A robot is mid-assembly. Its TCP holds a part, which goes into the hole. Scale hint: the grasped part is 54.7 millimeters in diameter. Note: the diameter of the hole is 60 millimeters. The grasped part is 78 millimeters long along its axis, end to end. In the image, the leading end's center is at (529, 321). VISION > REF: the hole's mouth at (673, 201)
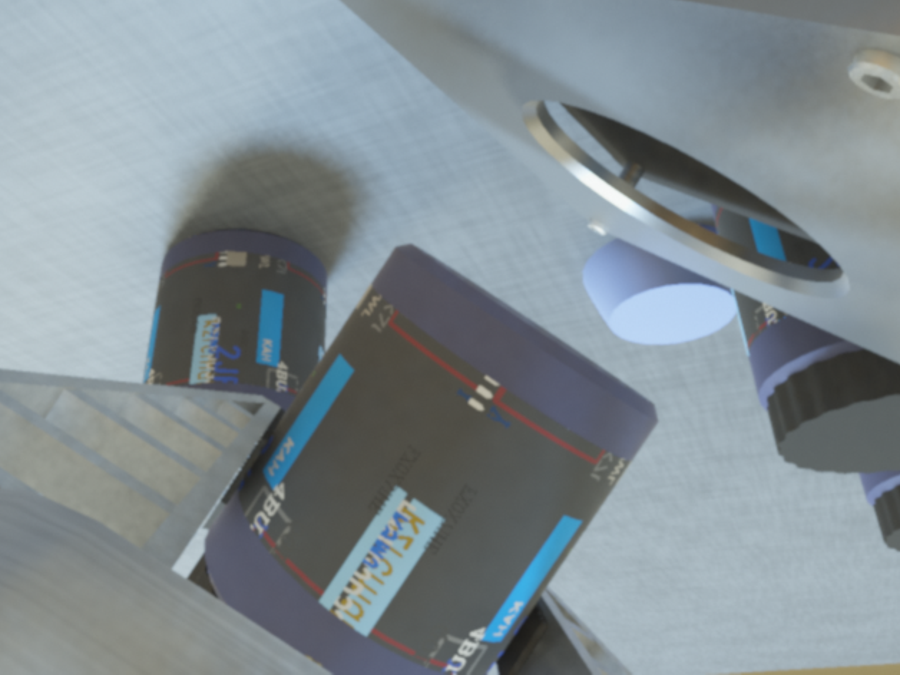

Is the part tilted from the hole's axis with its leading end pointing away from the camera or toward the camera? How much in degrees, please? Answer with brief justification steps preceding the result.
If it were straight, the part would be seen about 88° from end-on
It's seen about 91° from end-on
Its back end leans 91 - 88 = 3° away from the camera, so its leading end points toward the camera
Final answer: 3° toward
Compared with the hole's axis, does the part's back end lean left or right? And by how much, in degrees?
1° left
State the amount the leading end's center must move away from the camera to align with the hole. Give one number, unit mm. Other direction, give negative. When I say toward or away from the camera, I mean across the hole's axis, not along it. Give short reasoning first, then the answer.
Leading end at (529, 321), hole at (673, 201)
Gap along the axis ≈ 32.2 mm
Pushed straight in, it lands at (627, 170)
Its miss has a component of 3.7 px toward the camera
Scale that way ≈ 1.25 px/mm
Offset = 3.7 / 1.25 = 3.0 mm
Final answer: +3.0
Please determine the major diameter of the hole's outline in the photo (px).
348
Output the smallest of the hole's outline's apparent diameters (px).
76
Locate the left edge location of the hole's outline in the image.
(530, 118)
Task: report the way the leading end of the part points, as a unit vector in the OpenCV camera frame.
[0.55, -0.83, -0.04]
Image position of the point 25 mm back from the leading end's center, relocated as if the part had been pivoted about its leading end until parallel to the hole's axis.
(453, 439)
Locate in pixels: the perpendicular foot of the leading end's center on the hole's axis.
(576, 351)
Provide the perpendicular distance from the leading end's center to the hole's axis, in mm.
10.2
